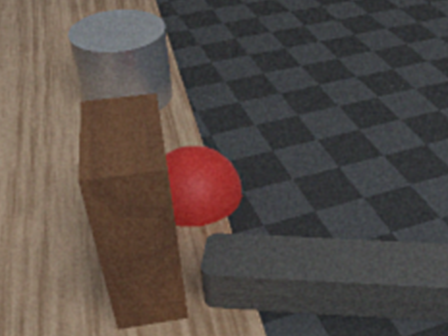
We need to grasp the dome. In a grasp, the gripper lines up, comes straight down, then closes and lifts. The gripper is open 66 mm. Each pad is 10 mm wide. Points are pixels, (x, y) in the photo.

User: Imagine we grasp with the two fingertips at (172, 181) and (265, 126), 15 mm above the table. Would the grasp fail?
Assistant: Yes.
